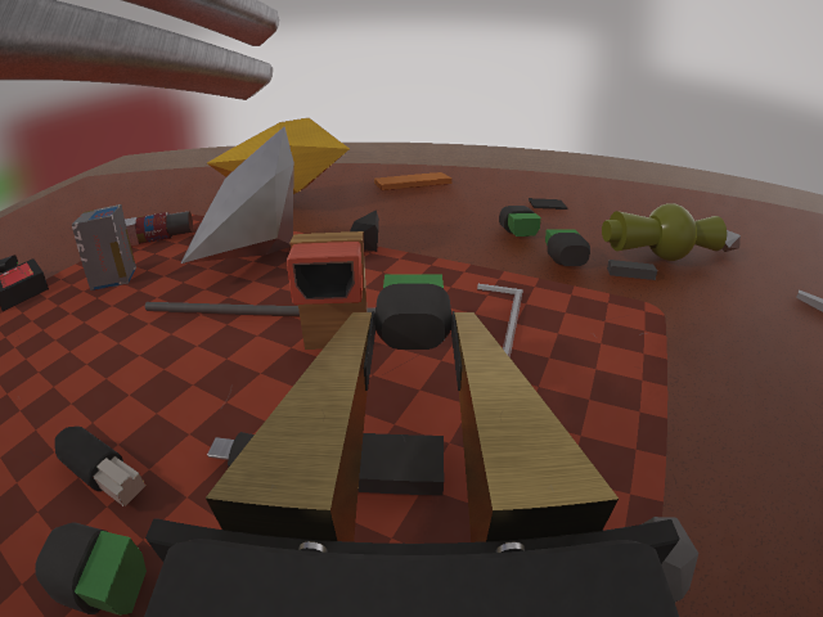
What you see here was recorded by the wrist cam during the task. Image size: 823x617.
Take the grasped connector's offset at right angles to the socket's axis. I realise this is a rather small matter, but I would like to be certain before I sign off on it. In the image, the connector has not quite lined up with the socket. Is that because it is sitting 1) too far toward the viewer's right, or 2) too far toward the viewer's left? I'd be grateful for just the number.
1
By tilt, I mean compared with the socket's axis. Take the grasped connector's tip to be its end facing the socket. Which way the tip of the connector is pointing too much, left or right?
It points too much to the right.
